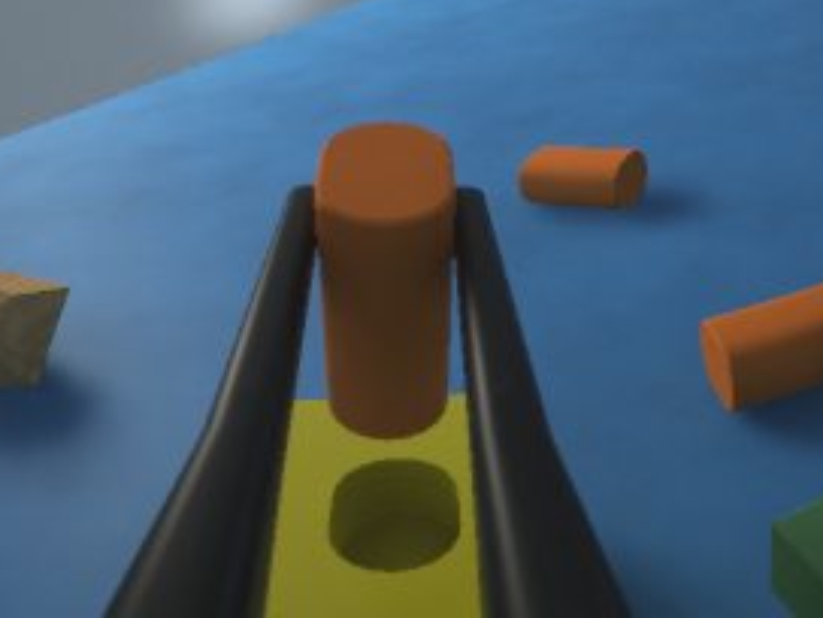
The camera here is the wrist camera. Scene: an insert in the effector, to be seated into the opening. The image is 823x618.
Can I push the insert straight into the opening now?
No. Tilt the insert's back end 3° to the left and 11° further from the camera, pivoting on its tip. Shift the insert 2 mm nearer to the camera. Then push it straight in.
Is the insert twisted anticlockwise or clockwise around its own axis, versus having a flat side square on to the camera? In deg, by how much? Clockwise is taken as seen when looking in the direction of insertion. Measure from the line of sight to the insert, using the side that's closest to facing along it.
2° clockwise
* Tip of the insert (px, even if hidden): (388, 380)
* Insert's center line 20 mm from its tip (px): (386, 285)
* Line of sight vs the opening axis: 47°
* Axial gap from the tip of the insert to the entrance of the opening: 27 mm
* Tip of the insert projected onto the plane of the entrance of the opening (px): (400, 504)
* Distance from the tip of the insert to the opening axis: 2 mm
